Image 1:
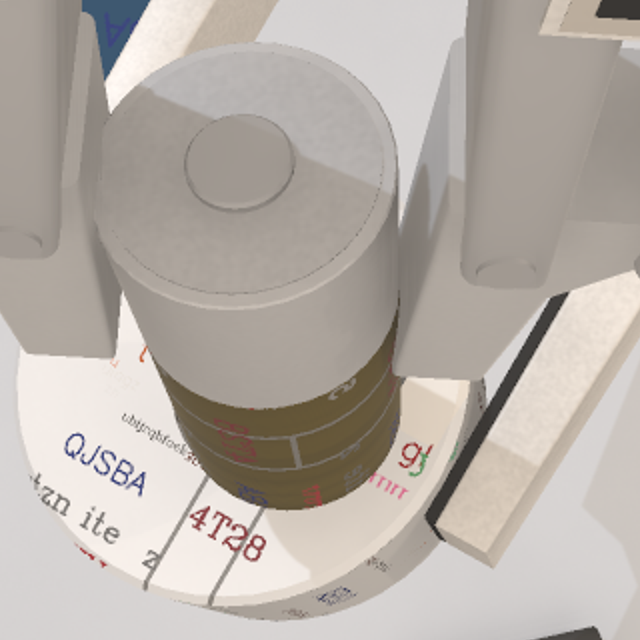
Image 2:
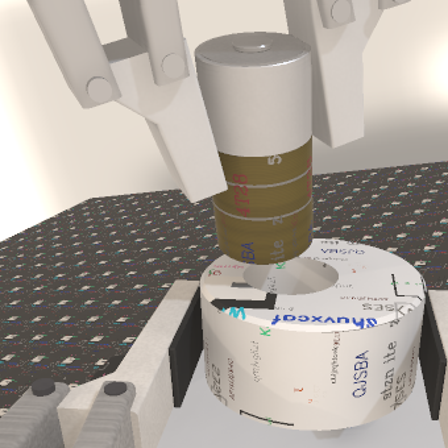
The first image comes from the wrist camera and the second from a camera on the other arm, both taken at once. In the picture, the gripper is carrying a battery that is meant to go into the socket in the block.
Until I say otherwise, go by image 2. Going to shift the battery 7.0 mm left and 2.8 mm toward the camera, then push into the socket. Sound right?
Not yet. That move goes the wrong way. Swing the battery's tail end 3° right and 12° away from the camera, pivoting on its tip. Shift the battery 7.0 mm right and 2.8 mm toward the camera. Then slide it straight in.
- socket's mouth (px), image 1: [269, 385]
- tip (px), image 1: [292, 408]
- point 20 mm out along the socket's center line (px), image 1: [227, 342]
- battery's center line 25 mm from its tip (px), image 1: [271, 310]
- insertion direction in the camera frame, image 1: [0.23, 0.17, 0.96]
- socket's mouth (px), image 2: [291, 274]
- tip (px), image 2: [265, 238]
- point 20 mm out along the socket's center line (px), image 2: [291, 204]
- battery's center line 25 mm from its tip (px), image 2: [259, 152]
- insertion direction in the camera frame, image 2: [-0.02, 0.89, 0.45]
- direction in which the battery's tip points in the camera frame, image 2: [0.02, 0.77, 0.64]
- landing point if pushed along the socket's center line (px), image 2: [265, 270]
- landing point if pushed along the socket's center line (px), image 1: [308, 425]
